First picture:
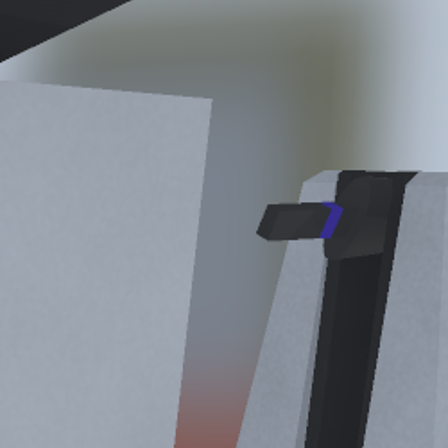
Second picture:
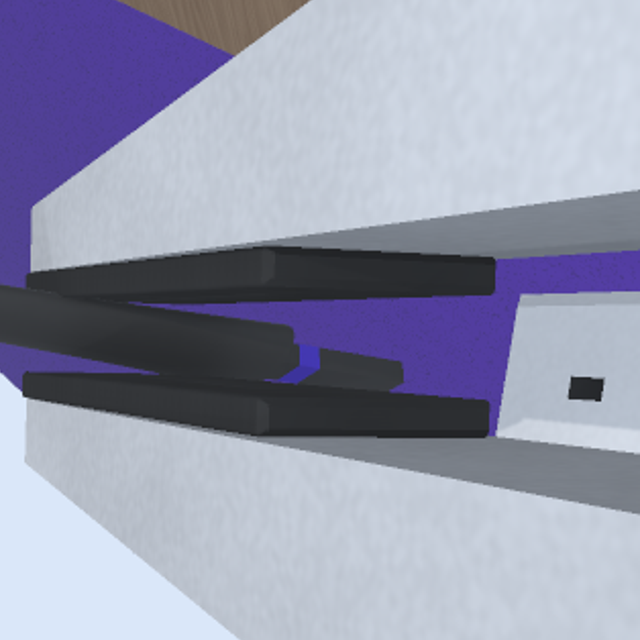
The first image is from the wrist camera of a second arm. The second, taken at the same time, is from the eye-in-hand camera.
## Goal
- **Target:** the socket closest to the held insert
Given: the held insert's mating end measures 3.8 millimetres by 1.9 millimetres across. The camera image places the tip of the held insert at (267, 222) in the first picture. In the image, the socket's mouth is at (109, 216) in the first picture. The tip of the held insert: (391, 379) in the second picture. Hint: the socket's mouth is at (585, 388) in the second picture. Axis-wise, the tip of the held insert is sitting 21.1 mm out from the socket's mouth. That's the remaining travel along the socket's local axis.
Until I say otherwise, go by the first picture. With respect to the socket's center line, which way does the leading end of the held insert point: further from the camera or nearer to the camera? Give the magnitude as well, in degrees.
1° further
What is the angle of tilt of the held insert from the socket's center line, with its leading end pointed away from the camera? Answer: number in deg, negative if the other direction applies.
1
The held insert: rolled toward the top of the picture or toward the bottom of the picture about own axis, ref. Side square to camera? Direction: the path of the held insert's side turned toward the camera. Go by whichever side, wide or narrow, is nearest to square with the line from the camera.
Down
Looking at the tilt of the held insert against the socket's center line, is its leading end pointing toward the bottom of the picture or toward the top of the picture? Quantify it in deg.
3° down
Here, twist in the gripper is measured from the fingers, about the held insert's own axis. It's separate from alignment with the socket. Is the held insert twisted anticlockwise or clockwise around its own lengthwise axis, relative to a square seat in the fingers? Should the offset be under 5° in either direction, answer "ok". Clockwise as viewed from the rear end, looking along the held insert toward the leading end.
Anticlockwise
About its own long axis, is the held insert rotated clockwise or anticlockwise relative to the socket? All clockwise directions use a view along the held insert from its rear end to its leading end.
Anticlockwise
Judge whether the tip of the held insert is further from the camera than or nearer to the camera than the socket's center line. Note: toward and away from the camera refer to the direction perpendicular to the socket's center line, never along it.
Nearer
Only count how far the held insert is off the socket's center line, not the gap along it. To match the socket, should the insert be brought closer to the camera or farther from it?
Farther
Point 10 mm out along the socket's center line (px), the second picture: (498, 371)
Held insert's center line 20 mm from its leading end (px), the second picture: (182, 344)
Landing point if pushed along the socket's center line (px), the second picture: (581, 416)
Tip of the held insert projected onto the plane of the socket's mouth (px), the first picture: (125, 218)
